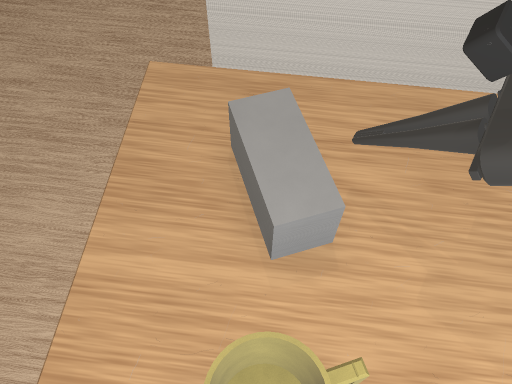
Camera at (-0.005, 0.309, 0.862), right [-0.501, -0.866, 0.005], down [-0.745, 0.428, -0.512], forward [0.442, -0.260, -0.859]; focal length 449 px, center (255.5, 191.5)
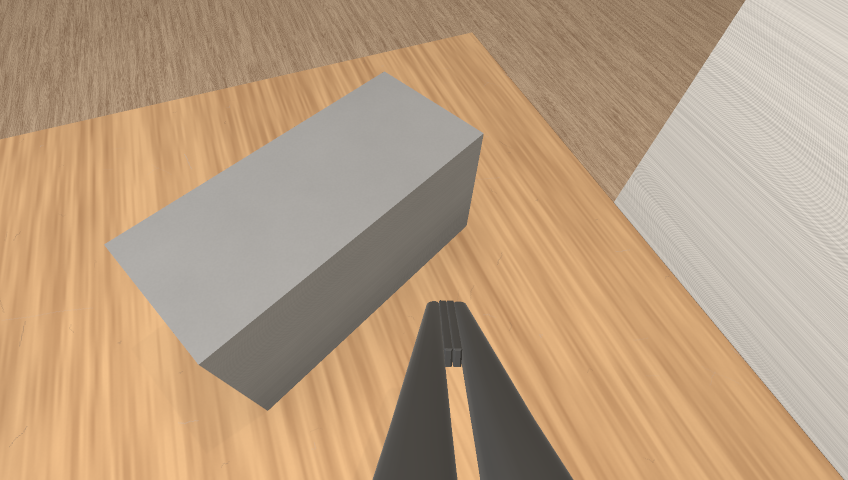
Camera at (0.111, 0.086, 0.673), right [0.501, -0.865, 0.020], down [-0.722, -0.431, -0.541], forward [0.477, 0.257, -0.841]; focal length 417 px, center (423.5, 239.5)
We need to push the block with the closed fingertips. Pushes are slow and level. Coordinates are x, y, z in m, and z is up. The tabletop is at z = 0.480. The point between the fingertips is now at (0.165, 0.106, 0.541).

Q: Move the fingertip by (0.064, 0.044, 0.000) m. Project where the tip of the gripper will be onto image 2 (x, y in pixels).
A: (427, 143)

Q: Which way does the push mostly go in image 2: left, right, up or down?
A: up

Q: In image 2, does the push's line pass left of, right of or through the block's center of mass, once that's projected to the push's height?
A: Right of it

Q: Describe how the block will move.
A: It slides, and turns counterclockwise by about 15° (seen from above).
